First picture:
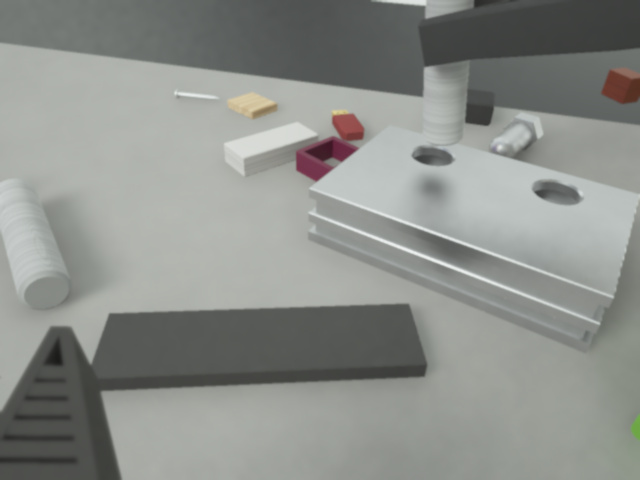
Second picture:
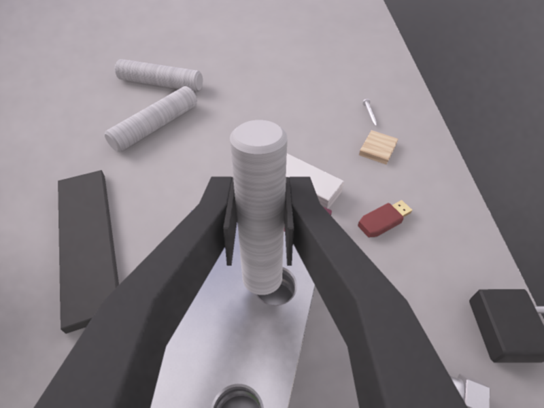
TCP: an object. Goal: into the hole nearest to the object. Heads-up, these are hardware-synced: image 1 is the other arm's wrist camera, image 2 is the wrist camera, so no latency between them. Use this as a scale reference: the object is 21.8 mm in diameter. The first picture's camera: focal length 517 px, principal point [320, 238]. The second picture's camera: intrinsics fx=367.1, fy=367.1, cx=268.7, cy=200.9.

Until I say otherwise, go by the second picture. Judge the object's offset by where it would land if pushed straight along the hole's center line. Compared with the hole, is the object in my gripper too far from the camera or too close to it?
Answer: It's too close to the camera.
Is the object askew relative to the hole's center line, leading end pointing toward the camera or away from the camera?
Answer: Toward
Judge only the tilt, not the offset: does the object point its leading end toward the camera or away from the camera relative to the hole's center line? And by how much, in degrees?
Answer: 7° toward
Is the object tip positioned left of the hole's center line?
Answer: Yes
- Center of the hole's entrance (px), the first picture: [432, 155]
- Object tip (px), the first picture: [442, 139]
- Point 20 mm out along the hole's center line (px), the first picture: [438, 122]
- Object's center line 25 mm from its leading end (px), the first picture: [445, 94]
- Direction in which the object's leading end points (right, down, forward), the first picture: [0.09, 0.82, 0.57]
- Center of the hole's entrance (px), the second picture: [275, 284]
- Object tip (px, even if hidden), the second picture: [262, 279]
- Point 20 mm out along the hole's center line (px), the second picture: [275, 268]
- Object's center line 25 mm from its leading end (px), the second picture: [261, 251]
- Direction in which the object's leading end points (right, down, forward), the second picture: [0.00, 0.73, 0.69]
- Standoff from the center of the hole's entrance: 1.43 cm
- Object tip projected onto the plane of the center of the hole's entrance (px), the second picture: [262, 291]
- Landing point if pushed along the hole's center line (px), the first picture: [438, 162]
